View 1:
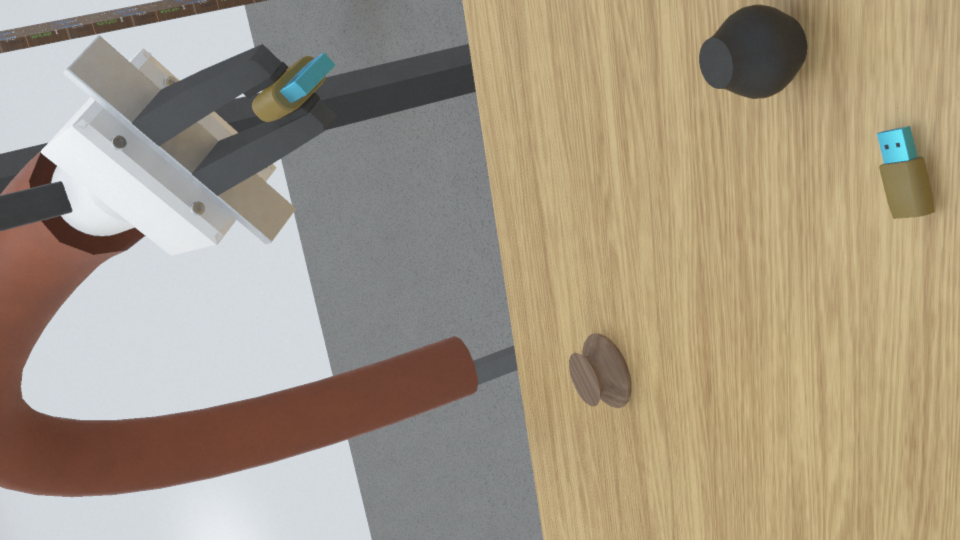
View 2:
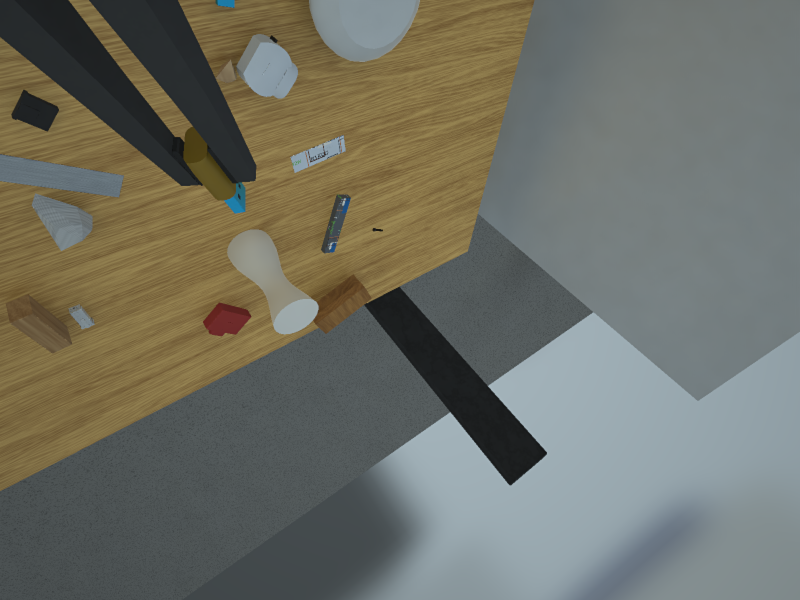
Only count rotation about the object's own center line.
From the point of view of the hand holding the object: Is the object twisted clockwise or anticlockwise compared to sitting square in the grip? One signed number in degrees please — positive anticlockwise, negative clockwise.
5
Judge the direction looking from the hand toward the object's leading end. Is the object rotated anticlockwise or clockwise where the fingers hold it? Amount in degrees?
anticlockwise, 5°
